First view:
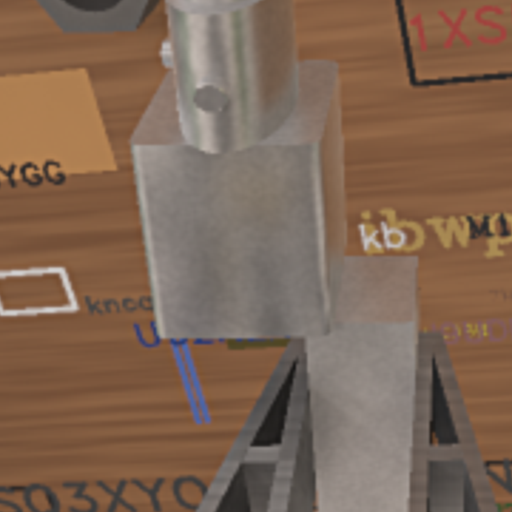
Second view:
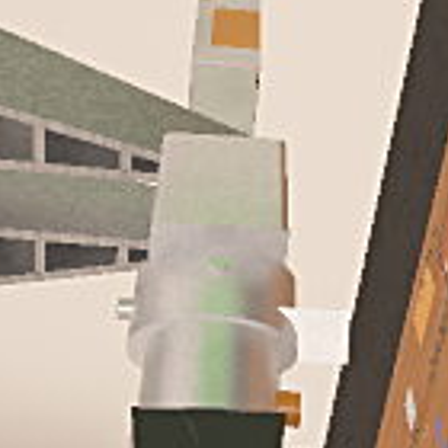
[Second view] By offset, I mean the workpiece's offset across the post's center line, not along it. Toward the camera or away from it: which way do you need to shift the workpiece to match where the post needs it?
Away
